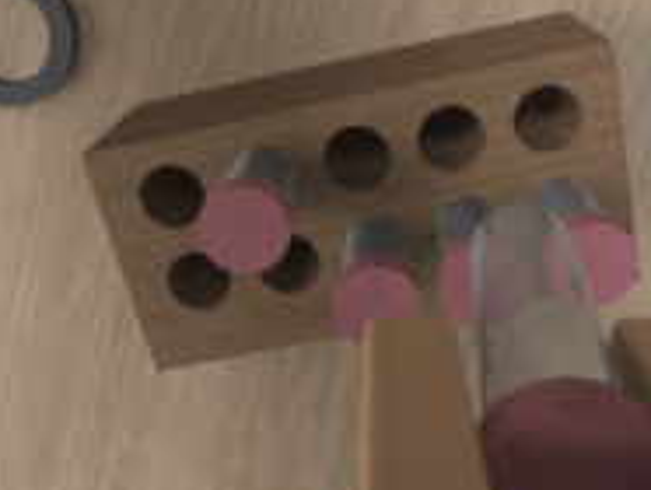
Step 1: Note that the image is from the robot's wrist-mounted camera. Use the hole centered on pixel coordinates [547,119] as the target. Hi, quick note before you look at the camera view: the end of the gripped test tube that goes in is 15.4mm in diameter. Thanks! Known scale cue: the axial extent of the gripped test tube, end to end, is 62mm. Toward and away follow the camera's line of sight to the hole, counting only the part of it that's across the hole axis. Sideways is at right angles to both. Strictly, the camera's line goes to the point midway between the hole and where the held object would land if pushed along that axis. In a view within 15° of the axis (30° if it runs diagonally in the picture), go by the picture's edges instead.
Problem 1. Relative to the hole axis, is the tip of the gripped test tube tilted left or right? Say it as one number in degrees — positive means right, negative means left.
3
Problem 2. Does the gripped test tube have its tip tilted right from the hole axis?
Yes
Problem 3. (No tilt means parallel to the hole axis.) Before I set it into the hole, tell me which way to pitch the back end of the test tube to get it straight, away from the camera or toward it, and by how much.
Away from the camera by 2°
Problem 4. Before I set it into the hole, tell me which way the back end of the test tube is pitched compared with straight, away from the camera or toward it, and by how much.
Toward the camera by 2°
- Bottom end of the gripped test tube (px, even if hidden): (520, 248)
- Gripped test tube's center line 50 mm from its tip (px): (558, 432)
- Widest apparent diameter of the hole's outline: 72 px
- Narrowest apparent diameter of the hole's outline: 66 px
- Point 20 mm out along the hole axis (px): (564, 142)
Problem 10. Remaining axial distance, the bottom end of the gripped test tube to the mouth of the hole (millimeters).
Unclear at this size: about 57 to 79 mm. A closer look would settle it.
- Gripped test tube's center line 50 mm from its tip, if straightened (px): (593, 433)
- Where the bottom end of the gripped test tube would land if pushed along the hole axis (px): (473, 129)
